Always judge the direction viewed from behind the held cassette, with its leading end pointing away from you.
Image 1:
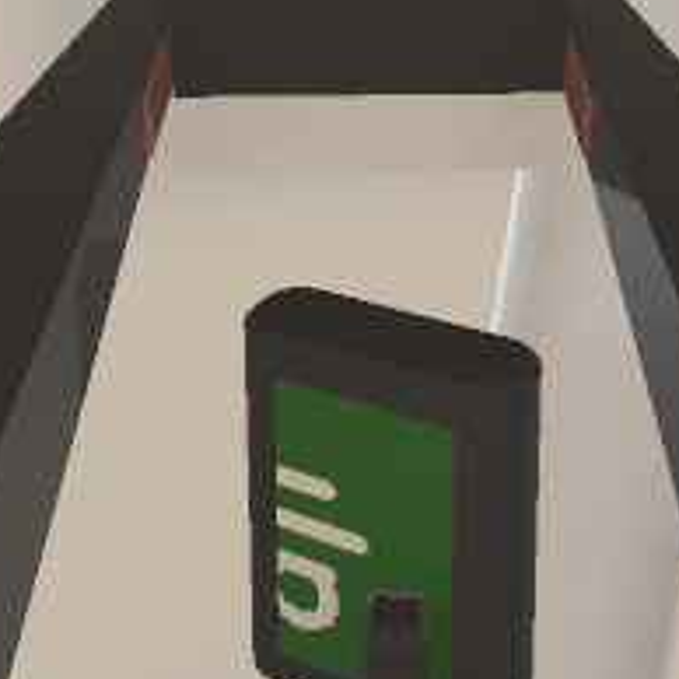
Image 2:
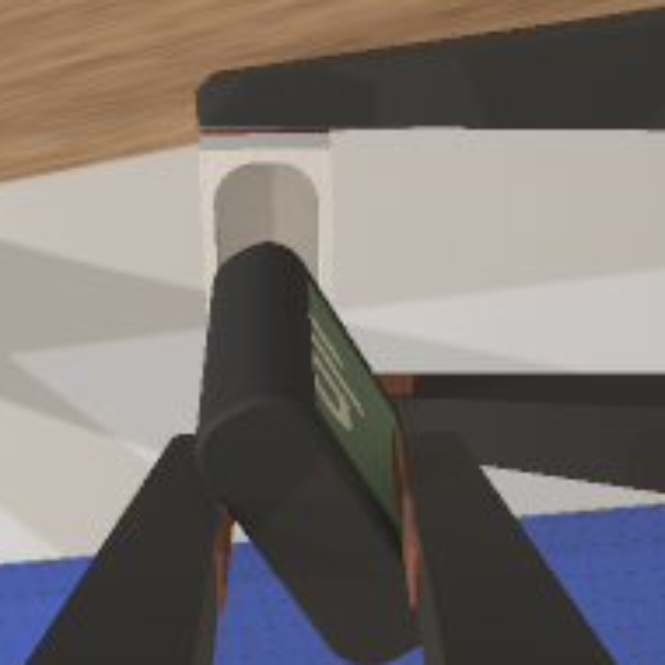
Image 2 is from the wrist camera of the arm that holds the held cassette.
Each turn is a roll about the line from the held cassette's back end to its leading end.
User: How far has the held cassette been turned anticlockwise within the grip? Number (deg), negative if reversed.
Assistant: 30
